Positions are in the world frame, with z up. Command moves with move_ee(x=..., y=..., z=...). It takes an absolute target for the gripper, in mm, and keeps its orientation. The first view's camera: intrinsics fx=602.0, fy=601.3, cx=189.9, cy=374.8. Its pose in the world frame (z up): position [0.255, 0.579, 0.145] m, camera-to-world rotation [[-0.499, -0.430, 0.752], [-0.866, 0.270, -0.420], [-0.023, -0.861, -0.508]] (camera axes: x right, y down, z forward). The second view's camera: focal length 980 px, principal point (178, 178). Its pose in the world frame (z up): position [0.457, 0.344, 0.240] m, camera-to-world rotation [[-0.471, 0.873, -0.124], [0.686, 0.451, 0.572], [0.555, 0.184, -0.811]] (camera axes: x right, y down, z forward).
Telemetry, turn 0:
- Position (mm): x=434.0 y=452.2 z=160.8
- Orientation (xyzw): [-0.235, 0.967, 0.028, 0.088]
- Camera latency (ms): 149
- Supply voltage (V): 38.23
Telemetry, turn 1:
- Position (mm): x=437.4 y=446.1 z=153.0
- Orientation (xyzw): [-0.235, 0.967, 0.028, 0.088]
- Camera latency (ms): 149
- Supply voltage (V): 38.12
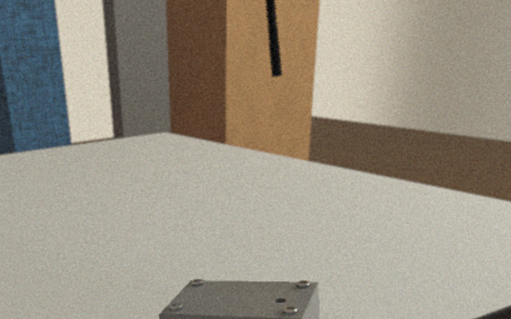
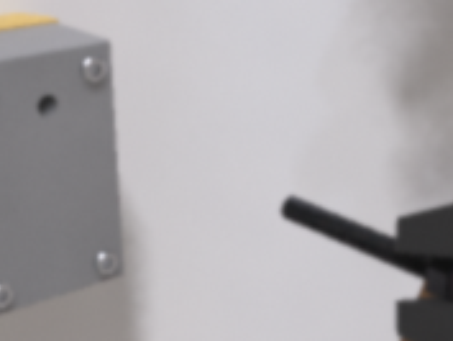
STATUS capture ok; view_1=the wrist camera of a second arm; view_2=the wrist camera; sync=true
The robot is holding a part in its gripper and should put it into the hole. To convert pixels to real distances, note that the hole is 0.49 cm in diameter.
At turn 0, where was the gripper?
x=434.0 y=452.2 z=160.8

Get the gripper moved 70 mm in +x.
move_ee(x=507.4, y=446.1, z=153.0)
